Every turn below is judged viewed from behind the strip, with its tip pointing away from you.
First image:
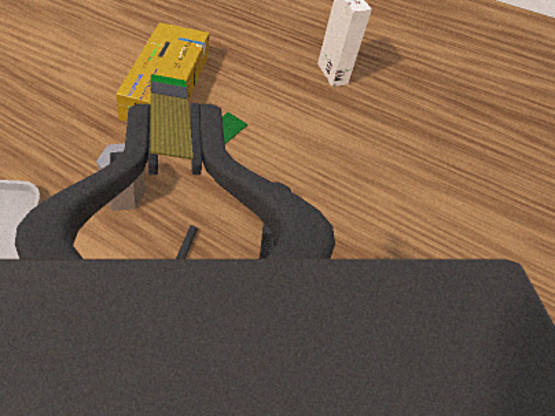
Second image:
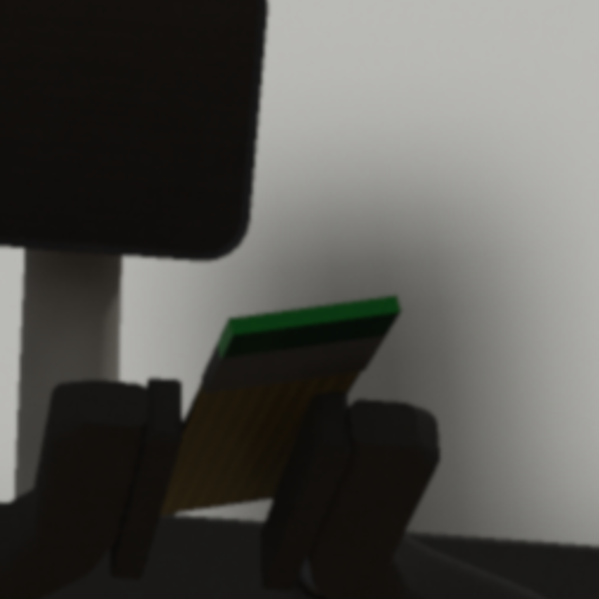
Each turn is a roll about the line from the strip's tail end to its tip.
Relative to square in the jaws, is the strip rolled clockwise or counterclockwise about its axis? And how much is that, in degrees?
clockwise, 14°
